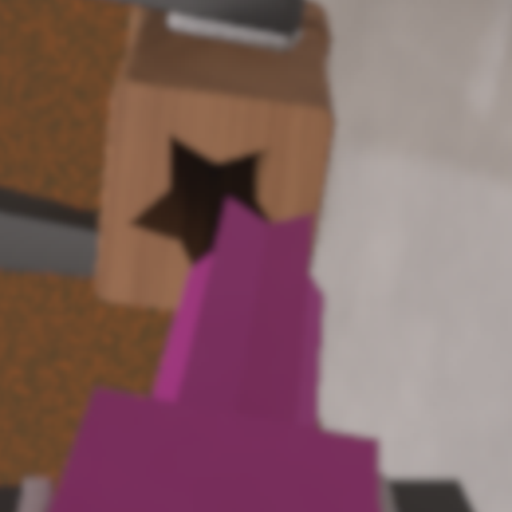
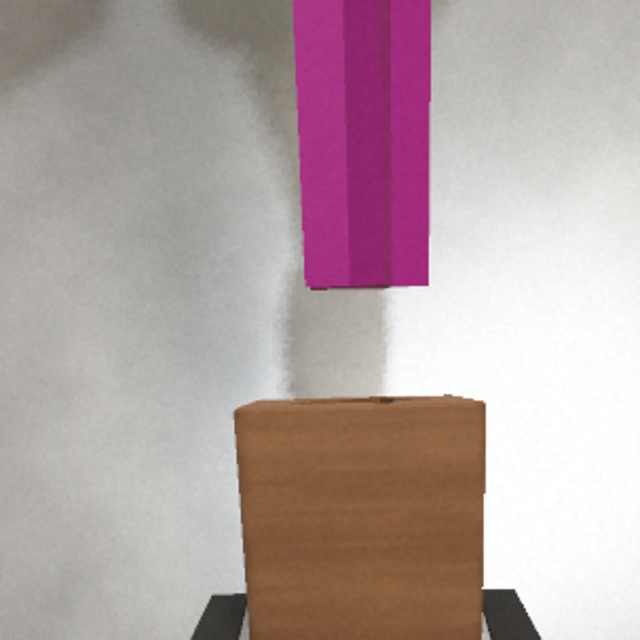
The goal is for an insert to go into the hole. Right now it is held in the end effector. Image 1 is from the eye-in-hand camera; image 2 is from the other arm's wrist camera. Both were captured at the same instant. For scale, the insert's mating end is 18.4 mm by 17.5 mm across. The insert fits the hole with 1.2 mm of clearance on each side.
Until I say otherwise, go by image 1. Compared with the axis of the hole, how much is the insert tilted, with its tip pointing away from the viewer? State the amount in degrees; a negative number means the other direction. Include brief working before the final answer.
If it were straight, the insert would be seen about 20° from end-on
It's seen about 20° from end-on
Its tail end leans 20 - 20 = 0°
Final answer: 0
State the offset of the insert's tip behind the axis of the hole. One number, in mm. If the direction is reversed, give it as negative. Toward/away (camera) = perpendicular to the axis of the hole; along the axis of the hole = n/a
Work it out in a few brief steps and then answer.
Image 1: tip at (260, 262), hole at (211, 209)
Image 2: tip at (361, 287), hole at (358, 400)
Let g be the gap along the axis, d the offset away from image 1's camera, and s the offset to the right in image 1
s ≈ 7.1 mm
In image 1 it looks 6.1 mm out along the axis: 0.31 g + 0.95 d - 0.05 s = 6.1
In image 2 it looks 15.8 mm out along the axis: 1.0 g + 0.04 s = 15.8
Solving: g = 15.5 mm, d = 1.7 mm
Final answer: +1.7
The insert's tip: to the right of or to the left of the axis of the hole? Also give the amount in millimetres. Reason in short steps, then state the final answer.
Tip at (260, 262), hole at (211, 209)
Gap along the axis ≈ 15.5 mm
Pushed straight in, it lands at (260, 223)
Its miss has a component of 50.0 px to the right
Scale that way ≈ 7.08 px/mm
Offset = 50.0 / 7.08 = 7.1 mm
Final answer: 7.1 mm right
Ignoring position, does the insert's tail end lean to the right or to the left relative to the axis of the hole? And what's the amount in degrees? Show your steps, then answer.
Tip at (260, 262)
50 mm back along its center line: (232, 431)
If it were straight, that would be at (259, 434)
The difference has a component of 27.3 px to the left
At about 9.77 px/mm, that's 27.3 / 9.77 = 2.8 mm
Its tail end leans asin(2.8 / 50) = 3° that way, so its tip points to the right
Final answer: 3° left
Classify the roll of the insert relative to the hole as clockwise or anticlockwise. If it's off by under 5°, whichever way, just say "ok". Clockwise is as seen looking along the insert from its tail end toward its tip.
ok
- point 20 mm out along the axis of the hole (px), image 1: (206, 258)
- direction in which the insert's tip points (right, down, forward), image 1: [0.09, -0.51, 0.86]
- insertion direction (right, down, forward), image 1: [0.03, -0.52, 0.86]
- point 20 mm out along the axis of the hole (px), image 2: (354, 246)
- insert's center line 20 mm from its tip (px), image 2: (358, 127)
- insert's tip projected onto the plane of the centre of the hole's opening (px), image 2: (364, 398)
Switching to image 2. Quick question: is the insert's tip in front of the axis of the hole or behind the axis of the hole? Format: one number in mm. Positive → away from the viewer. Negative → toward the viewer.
+7.2
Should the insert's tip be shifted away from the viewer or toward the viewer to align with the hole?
toward
